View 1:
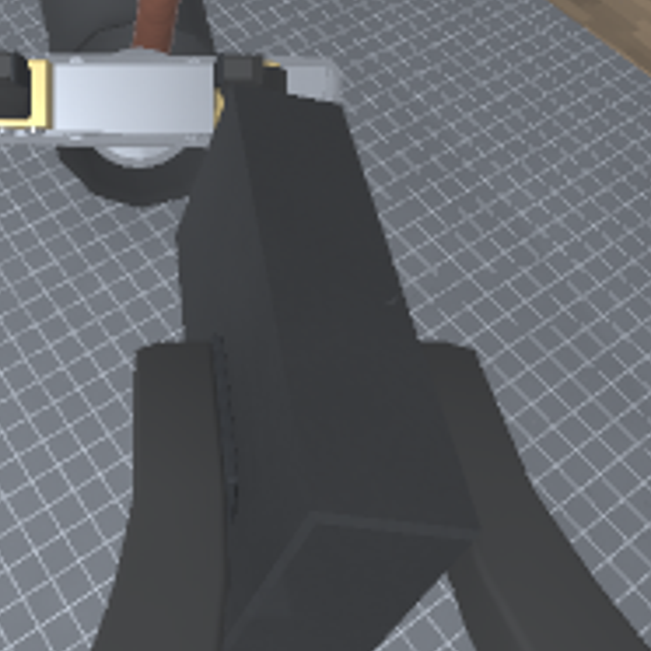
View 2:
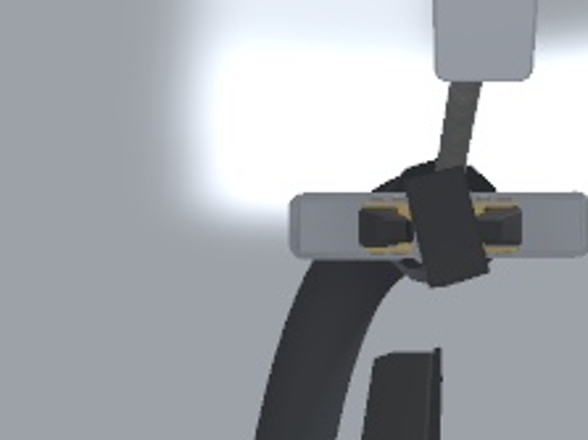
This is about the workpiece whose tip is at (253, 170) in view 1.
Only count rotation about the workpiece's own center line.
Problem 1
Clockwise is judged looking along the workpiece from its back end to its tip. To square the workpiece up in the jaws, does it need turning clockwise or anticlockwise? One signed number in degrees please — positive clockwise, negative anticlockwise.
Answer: -14
